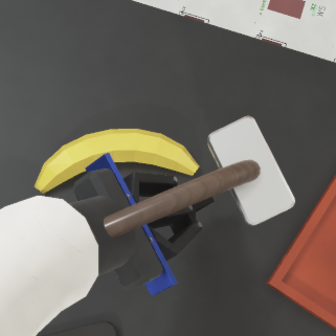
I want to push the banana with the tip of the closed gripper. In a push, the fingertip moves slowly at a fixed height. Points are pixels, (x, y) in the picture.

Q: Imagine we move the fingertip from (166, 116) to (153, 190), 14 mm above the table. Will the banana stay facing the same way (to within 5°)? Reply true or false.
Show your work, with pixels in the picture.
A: In the picture, it goes mostly down.
The center of mass is at (114, 153).
The push's line passes right of the center of mass.
Pushing down, right of the center of mass, turns it clockwise.
Answer: false
